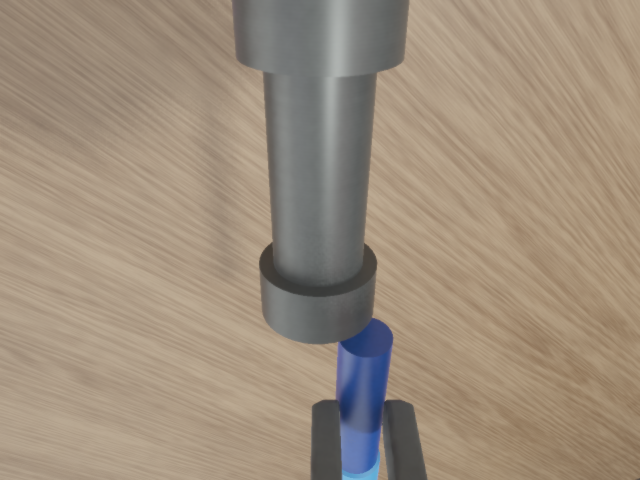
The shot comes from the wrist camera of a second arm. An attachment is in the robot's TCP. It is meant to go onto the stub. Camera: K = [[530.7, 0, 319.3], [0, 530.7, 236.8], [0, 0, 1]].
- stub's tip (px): (365, 336)
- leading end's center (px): (317, 306)
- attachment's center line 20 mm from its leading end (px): (318, 192)
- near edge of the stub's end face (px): (365, 357)
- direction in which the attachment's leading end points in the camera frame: [-0.01, 0.85, 0.53]
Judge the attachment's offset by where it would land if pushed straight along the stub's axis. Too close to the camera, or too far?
Too far.
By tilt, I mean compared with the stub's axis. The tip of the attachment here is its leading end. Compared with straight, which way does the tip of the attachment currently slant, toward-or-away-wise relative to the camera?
Toward the camera
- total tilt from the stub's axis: 5 deg
